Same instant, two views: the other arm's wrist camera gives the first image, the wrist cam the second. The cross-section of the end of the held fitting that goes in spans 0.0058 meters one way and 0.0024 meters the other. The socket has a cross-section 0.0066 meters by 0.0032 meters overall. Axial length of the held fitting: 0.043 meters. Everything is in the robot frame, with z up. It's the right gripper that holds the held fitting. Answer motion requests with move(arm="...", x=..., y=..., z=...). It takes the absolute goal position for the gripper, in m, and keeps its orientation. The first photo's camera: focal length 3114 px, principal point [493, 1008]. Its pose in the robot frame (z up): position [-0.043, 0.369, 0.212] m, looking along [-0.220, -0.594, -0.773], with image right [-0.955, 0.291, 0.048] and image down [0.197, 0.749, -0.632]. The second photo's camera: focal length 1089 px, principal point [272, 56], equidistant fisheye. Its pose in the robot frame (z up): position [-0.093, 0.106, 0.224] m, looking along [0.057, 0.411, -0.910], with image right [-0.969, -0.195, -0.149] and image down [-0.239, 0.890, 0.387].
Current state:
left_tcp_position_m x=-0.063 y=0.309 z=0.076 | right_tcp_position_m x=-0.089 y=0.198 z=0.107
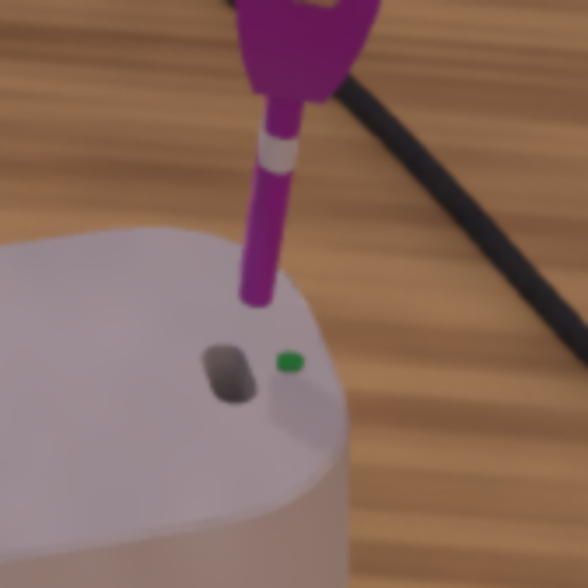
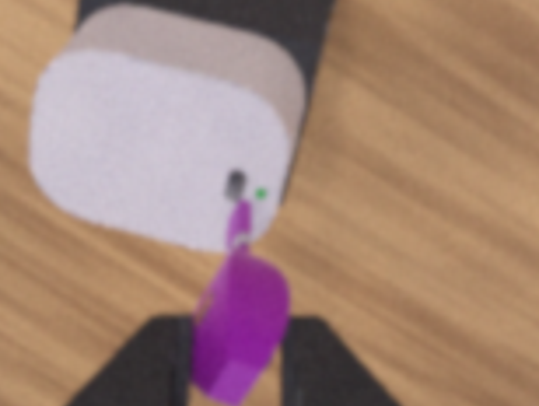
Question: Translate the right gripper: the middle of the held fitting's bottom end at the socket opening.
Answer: move(arm="right", x=-0.087, y=0.198, z=0.100)

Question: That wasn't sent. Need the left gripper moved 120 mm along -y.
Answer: move(arm="left", x=-0.063, y=0.189, z=0.076)
